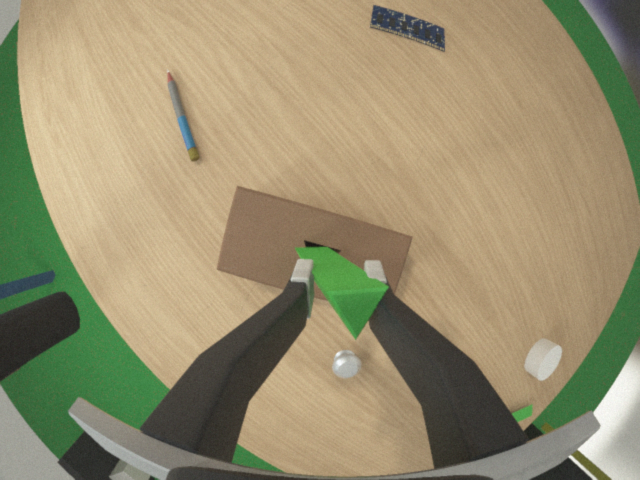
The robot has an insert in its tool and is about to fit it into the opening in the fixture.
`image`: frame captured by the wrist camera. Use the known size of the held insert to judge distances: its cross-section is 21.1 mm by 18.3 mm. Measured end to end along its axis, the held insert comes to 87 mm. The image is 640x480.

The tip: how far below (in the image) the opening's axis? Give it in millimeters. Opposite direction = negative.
-0.3

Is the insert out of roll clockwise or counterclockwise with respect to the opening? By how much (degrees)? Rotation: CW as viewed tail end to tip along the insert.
15° counterclockwise

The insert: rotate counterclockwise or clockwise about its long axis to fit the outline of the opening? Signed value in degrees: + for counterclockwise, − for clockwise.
-15

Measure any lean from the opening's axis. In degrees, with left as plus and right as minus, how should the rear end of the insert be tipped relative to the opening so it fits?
+9°

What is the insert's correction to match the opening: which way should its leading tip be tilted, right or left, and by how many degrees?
Right, 9 degrees

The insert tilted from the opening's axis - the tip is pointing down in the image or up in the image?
up

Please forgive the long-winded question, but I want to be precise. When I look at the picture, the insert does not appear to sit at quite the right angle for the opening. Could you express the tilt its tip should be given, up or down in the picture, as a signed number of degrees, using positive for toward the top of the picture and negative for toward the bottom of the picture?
-2°
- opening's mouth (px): (319, 256)
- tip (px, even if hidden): (310, 256)
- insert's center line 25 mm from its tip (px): (318, 265)
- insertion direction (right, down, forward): [-0.09, -0.09, 0.99]
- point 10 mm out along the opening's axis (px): (320, 258)
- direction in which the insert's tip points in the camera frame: [-0.24, -0.12, 0.96]
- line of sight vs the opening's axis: 10°

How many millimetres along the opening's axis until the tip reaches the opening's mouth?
Unclear when looking along the axis: probably 0 to 12 mm. A side view would help.
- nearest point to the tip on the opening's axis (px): (320, 256)
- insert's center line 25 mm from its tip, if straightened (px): (311, 264)
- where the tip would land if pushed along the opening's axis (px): (310, 255)
